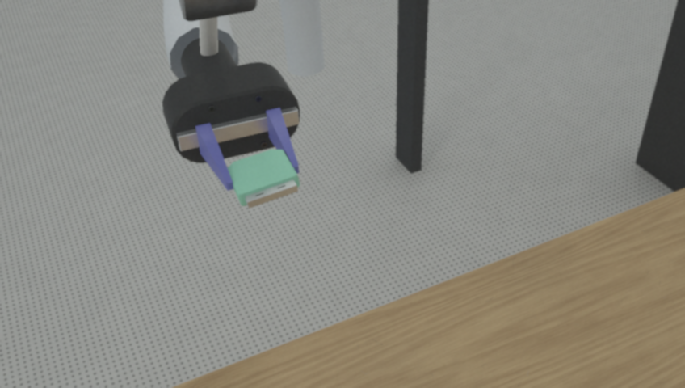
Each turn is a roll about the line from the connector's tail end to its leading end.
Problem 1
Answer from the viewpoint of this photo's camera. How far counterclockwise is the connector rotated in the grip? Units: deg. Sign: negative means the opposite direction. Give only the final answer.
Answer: 6
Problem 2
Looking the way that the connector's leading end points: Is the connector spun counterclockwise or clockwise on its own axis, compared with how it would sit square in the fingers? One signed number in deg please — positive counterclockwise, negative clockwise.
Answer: -6
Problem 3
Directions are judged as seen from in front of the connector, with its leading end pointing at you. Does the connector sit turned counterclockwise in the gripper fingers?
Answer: Yes
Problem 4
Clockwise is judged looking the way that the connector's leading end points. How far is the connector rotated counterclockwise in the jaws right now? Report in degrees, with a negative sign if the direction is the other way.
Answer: -6
